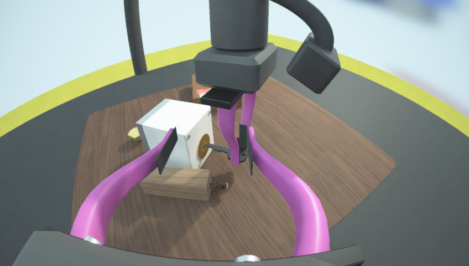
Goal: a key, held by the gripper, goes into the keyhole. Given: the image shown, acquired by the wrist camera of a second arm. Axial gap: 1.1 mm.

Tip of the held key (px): (206, 145)
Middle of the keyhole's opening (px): (204, 146)

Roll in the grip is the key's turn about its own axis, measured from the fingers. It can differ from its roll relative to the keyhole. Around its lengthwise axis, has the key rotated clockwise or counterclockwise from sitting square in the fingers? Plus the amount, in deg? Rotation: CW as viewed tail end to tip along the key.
Can't tell exactly from this view: somewhere between 11° clockwise and 62° counterclockwise. I'd look again from closer, or from another side.
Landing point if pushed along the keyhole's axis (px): (205, 145)

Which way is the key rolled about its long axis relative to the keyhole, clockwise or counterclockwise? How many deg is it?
Can't tell exactly from this view: probably between 53° clockwise and 19° counterclockwise. A closer look or another angle would help.

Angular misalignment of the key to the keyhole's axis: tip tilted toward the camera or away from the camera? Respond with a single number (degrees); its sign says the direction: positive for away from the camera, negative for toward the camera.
2

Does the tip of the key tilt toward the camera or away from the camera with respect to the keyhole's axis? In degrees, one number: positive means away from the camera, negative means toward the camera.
2
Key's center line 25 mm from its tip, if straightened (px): (225, 149)

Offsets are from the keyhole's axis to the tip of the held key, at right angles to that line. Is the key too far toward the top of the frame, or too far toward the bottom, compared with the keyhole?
Too far toward the top

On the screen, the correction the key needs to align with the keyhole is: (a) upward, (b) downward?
(b) downward
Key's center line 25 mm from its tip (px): (225, 150)

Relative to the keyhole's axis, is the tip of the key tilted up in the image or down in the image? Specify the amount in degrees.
Up, 2°

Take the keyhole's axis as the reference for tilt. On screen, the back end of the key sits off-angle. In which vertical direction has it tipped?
Down

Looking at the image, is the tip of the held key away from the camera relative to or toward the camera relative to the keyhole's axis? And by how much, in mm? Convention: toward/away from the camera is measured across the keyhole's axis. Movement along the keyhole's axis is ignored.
Hard to tell from this view: probably between 0 mm and 13 mm away. A closer look or another angle would help.
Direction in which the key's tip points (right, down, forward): [-0.92, -0.23, 0.32]
